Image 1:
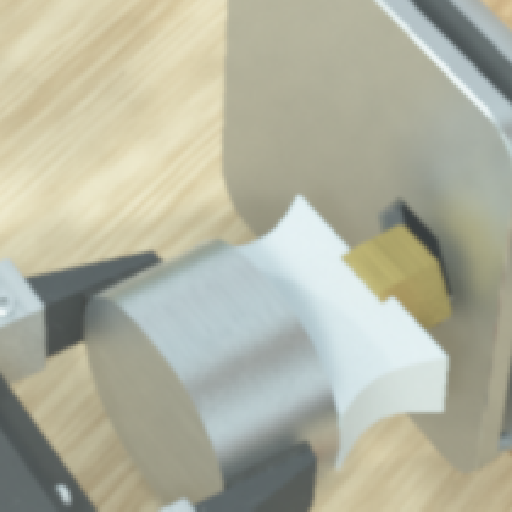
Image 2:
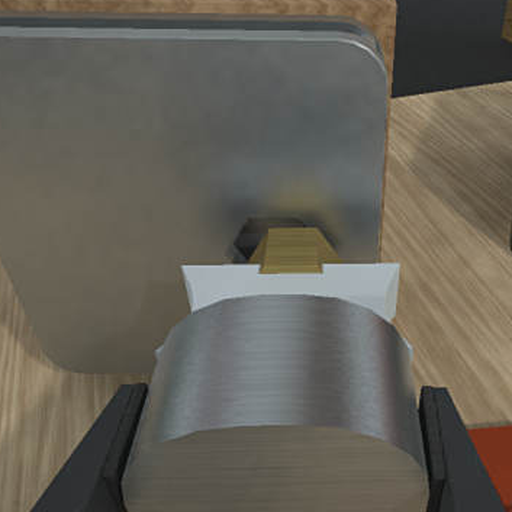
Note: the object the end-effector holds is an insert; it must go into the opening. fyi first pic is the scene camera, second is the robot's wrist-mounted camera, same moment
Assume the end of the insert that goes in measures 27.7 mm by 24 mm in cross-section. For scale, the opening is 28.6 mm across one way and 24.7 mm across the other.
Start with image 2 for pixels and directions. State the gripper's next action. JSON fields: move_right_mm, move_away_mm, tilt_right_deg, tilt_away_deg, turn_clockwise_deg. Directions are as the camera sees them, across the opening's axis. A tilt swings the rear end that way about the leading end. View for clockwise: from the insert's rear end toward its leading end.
{"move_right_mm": -6.0, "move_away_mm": 2.3, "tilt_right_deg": -1, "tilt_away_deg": -1, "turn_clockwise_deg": 0}
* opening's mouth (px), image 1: (414, 256)
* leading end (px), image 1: (418, 275)
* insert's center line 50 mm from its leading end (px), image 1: (239, 370)
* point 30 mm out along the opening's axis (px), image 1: (308, 307)
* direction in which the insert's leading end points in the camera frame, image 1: [0.82, -0.37, 0.43]
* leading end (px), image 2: (295, 258)
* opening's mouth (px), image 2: (275, 254)
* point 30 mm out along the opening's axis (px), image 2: (264, 326)
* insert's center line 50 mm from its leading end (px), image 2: (285, 402)
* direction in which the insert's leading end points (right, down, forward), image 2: [-0.03, -0.62, 0.79]
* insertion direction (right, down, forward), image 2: [-0.01, -0.60, 0.80]
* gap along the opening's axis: 3.6 mm
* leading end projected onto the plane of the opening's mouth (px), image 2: (296, 250)
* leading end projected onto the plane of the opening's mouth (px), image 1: (430, 269)
